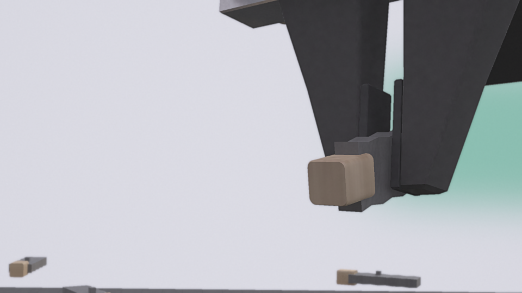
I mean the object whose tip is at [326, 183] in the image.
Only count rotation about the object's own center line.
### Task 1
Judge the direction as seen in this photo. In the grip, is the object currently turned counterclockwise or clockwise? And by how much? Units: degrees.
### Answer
Clockwise, 5°
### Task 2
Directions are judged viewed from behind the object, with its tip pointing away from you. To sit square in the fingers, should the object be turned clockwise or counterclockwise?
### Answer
Clockwise
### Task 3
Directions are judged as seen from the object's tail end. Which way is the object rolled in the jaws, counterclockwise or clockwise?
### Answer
Counterclockwise
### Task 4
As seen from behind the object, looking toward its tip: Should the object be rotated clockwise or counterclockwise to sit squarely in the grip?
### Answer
Clockwise
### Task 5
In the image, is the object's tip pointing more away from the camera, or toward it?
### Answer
Toward
